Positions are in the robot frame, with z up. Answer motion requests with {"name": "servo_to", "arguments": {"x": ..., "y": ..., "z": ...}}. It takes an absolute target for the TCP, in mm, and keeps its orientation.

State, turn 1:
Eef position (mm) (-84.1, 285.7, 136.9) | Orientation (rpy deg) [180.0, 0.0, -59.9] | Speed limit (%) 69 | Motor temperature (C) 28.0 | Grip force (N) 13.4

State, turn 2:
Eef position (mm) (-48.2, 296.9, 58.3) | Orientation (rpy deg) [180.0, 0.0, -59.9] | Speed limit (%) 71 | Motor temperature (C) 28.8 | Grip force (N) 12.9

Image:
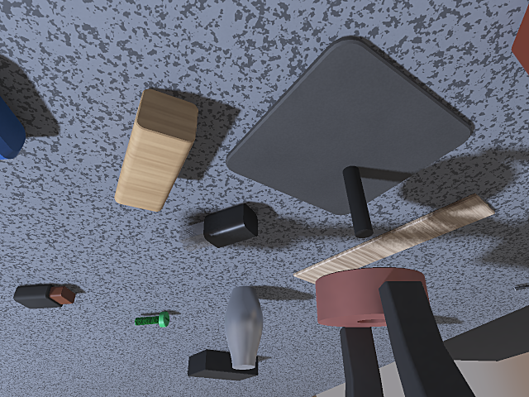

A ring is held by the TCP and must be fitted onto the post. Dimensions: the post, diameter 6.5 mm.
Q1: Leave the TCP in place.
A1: {"name": "servo_to", "arguments": {"x": -48.2, "y": 296.9, "z": 58.3}}
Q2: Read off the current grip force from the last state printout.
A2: 12.9 N
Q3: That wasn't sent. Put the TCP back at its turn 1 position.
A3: {"name": "servo_to", "arguments": {"x": -84.1, "y": 285.7, "z": 136.9}}
